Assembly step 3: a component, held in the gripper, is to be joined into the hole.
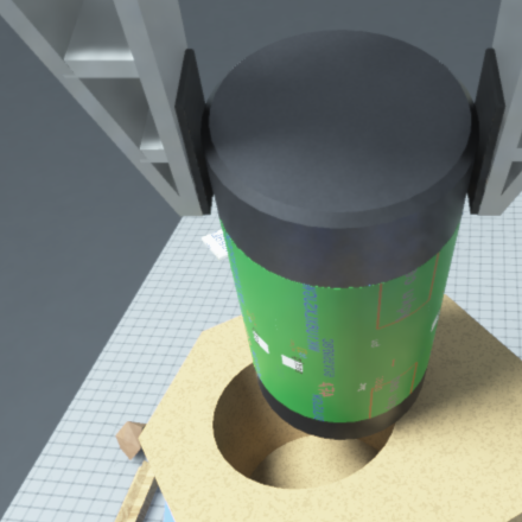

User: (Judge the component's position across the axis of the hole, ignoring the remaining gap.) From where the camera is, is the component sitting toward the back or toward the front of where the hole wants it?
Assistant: back
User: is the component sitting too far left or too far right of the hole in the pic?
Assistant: too far right
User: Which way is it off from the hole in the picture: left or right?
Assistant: Right
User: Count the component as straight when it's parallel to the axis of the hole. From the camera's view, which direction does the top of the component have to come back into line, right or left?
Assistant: Left
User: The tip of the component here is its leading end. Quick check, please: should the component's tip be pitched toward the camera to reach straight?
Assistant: Yes
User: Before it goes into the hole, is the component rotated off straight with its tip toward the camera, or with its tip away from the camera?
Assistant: It's rotated with its tip away from the camera.
